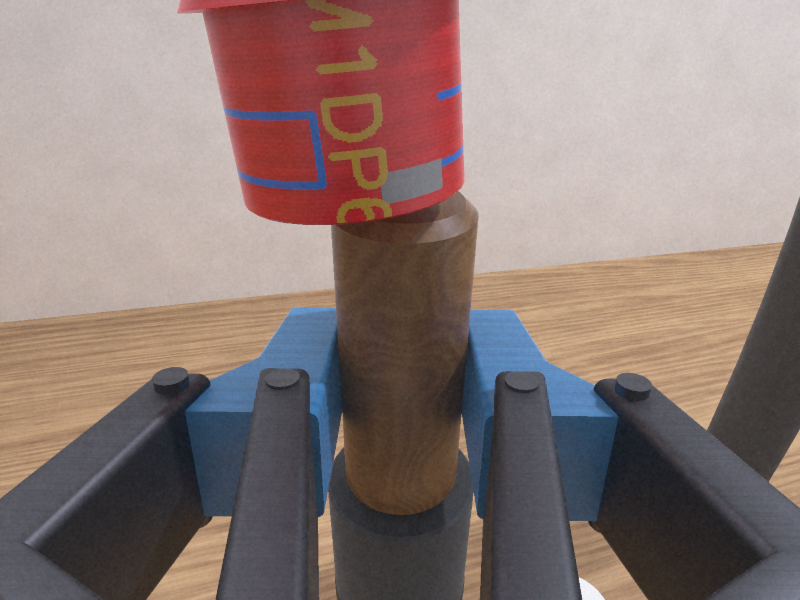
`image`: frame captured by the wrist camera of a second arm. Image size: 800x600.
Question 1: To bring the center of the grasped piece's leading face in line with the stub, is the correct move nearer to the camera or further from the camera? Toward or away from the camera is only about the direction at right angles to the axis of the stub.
Further

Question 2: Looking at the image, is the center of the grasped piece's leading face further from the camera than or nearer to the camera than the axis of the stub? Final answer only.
Nearer

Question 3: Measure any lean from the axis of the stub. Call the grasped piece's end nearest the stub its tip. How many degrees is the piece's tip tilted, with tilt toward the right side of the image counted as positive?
5°

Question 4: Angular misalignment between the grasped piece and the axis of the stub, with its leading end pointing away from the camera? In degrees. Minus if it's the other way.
-4

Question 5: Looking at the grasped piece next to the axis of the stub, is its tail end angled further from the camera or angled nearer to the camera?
Further

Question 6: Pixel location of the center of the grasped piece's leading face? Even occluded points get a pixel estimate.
[355, 187]

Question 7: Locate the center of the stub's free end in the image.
[404, 199]

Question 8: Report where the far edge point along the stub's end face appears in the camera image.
[402, 178]

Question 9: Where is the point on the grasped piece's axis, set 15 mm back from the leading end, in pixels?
[341, 74]

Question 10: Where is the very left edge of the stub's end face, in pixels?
[343, 199]

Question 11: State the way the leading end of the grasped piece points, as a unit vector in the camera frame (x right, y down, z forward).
[0.08, 0.88, 0.46]

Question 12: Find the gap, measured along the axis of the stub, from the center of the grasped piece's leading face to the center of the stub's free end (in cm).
0.3

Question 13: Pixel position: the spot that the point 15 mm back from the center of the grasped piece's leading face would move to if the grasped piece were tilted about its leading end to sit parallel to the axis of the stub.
[351, 75]

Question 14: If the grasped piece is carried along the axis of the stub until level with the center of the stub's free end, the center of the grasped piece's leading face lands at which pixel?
[356, 203]

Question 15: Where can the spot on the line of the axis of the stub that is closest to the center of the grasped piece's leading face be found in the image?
[404, 182]
